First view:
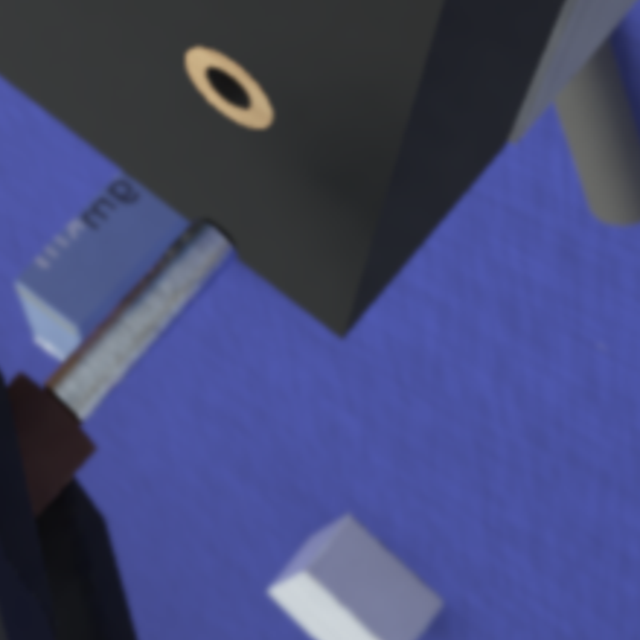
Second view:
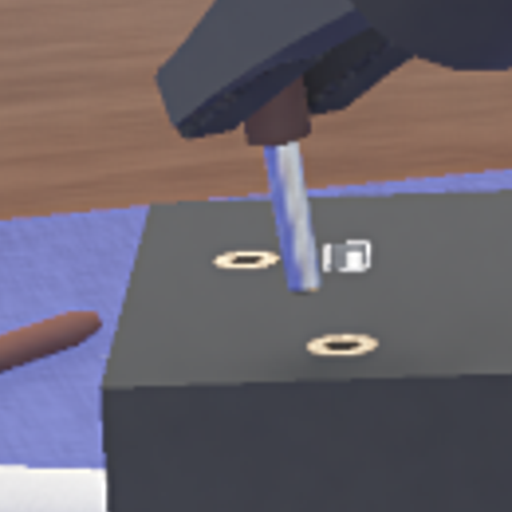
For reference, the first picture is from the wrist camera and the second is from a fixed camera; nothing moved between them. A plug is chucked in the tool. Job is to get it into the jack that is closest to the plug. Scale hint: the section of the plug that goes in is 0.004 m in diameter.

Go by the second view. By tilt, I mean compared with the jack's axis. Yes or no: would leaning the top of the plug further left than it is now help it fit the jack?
no

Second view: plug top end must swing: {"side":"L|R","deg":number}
{"side":"R","deg":6.9}

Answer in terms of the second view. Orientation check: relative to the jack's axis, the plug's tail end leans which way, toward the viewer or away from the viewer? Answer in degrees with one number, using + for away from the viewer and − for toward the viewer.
2.1

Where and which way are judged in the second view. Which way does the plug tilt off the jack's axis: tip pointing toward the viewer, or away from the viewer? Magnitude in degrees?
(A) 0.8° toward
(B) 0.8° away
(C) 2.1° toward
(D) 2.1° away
C

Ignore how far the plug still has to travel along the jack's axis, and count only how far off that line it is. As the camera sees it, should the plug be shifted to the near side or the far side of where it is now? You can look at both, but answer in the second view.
the far side

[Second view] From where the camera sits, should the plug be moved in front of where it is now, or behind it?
behind

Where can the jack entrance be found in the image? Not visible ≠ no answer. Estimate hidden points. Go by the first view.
(228, 87)

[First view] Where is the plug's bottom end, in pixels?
(220, 232)

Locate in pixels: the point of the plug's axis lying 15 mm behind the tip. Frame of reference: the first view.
(85, 379)

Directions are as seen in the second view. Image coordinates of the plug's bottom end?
(305, 290)

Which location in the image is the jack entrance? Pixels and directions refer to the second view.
(342, 345)

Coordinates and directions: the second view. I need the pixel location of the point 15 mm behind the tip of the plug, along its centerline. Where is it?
(283, 163)

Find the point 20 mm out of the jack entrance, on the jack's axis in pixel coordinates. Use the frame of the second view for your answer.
(335, 178)

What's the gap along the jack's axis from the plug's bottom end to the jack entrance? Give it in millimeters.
8.4 mm

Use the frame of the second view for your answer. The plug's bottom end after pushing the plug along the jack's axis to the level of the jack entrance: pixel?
(308, 361)

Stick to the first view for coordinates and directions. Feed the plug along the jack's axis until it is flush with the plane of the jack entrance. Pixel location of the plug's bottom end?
(289, 157)
